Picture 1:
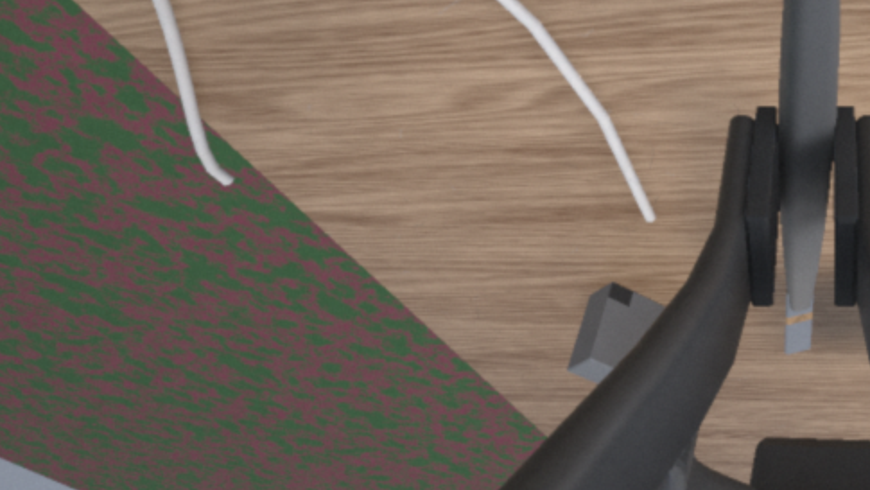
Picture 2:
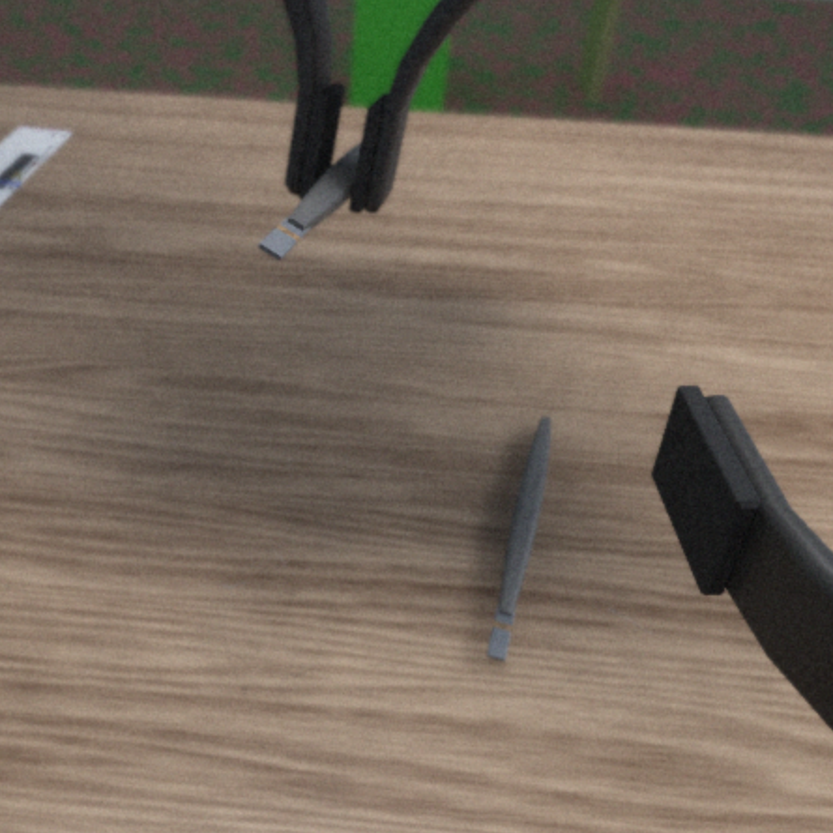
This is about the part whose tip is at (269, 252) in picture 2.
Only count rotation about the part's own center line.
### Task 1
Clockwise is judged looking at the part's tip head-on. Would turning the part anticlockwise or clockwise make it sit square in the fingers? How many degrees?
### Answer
anticlockwise, 18°
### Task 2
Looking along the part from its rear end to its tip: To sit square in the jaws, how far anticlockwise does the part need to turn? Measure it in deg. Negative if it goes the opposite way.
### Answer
-18
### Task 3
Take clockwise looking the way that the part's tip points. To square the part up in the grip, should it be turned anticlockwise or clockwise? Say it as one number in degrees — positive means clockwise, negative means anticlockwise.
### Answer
18
